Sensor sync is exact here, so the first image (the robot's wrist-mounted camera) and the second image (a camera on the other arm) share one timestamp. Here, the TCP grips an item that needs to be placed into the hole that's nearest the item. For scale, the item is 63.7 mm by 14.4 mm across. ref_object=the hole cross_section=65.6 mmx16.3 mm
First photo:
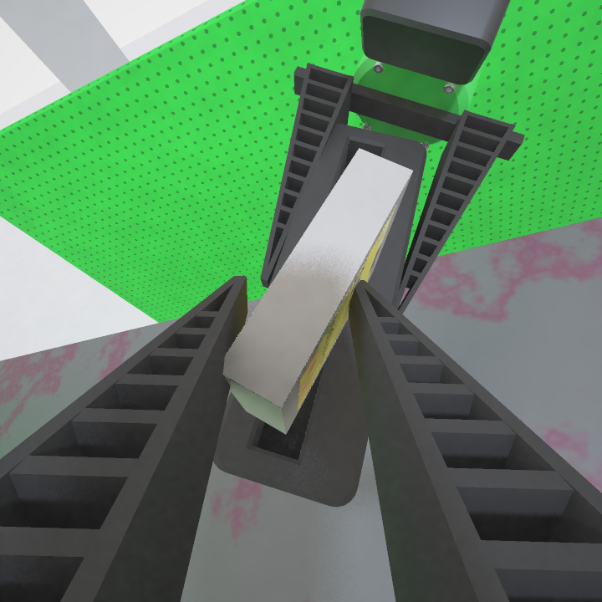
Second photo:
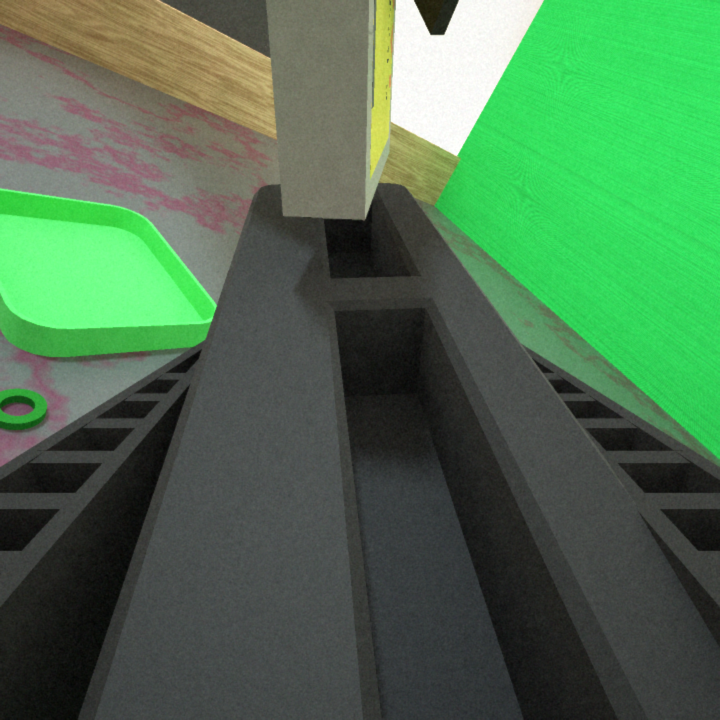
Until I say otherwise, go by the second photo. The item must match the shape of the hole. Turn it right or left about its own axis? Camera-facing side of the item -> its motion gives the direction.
Right
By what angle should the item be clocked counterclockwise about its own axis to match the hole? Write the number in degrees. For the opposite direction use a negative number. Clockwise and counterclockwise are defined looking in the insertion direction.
13
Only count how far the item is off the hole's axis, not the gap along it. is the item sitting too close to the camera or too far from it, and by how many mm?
too close to the camera, 5.6 mm
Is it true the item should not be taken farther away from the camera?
No
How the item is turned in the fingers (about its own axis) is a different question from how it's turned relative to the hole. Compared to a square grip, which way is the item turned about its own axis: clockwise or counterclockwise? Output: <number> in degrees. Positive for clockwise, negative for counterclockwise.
27
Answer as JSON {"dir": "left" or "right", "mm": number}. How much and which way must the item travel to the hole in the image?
{"dir": "right", "mm": 1.9}
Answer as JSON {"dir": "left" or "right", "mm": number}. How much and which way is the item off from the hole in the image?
{"dir": "left", "mm": 1.9}
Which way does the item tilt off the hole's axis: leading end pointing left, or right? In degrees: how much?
0 degrees
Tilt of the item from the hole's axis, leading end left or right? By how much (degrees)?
0 degrees
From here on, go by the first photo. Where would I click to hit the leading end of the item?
[314, 337]
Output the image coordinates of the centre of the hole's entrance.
[302, 359]
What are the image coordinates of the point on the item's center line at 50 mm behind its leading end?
[325, 265]
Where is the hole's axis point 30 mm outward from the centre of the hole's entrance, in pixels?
[304, 332]
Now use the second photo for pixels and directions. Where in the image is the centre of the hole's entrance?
[356, 222]
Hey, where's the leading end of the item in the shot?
[348, 176]
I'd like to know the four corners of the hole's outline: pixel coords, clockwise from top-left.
[320, 190], [372, 189], [413, 273], [330, 275]
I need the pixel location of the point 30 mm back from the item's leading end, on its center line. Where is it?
[348, 14]
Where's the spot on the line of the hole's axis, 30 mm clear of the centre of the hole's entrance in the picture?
[357, 86]
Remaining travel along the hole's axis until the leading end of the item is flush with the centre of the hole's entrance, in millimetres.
12.3 mm
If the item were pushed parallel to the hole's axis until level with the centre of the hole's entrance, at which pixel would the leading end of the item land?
[348, 229]
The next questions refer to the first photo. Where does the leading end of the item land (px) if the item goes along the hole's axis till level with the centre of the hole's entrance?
[312, 347]
